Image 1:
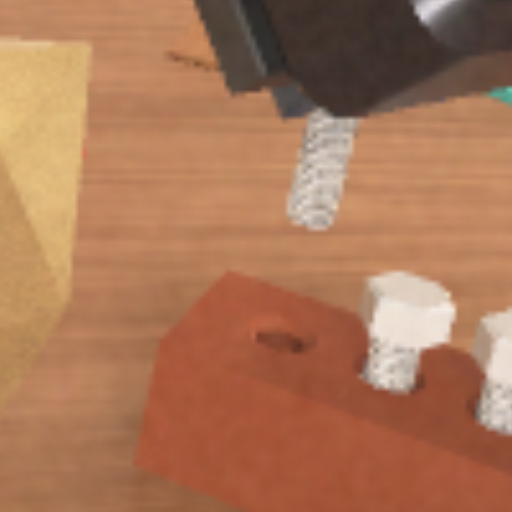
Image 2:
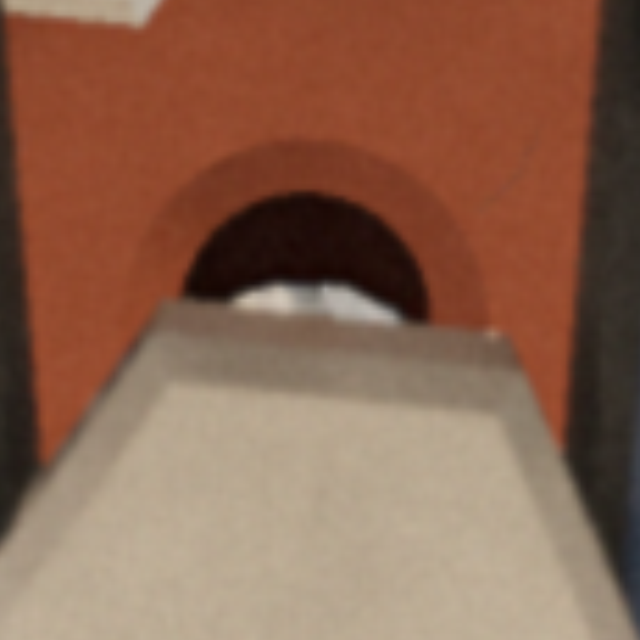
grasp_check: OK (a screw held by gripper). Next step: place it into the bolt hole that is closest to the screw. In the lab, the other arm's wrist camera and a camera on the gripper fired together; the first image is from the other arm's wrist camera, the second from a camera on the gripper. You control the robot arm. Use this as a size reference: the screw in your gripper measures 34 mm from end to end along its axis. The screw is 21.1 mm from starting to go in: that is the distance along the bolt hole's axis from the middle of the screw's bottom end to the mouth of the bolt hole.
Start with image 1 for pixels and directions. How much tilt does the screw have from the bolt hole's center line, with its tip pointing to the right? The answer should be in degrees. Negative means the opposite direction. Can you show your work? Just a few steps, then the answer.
Tip at [309, 217]
10 mm back along its center line: [323, 160]
If it were straight, that would be at [323, 160]
The difference has a component of 0.2 px to the right
At about 6.51 px/mm, that's 0.2 / 6.51 = 0.0 mm
Its rear end leans asin(0.0 / 10) = 0° that way
Answer: 0
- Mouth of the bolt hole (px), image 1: [281, 333]
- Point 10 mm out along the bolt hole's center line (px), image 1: [294, 279]
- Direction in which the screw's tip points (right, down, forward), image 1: [-0.16, 0.92, 0.37]
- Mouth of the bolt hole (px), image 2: [304, 331]
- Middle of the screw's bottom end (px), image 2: [302, 429]
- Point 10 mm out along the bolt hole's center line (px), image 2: [304, 374]
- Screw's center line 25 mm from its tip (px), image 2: [304, 595]
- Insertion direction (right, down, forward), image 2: [0.00, -0.34, 0.94]
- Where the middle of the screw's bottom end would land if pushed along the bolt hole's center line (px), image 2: [302, 330]
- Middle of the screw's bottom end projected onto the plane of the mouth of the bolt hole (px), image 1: [281, 333]
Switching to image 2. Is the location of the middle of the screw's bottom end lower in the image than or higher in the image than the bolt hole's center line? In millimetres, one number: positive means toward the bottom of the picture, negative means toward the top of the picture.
0.0
